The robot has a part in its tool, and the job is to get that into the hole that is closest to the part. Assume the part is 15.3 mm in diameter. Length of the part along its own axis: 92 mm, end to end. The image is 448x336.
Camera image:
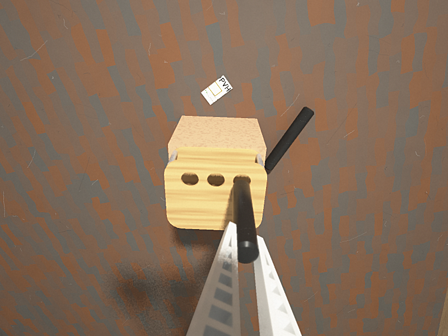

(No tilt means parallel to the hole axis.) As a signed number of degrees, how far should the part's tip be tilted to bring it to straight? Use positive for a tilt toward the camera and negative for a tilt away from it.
+7°
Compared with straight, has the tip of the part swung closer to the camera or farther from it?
farther
